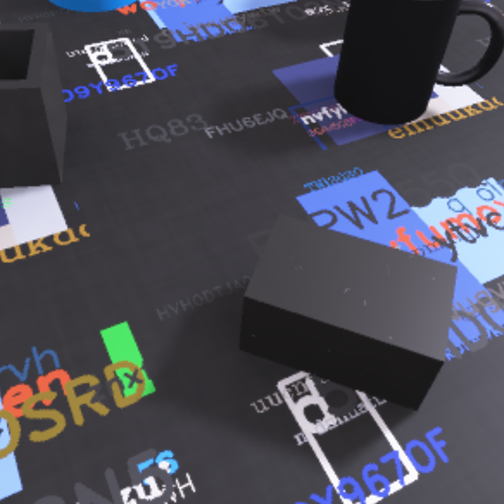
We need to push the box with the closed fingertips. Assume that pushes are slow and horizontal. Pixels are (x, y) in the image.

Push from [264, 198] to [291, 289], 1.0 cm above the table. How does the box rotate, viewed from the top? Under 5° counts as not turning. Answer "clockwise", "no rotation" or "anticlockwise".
anticlockwise
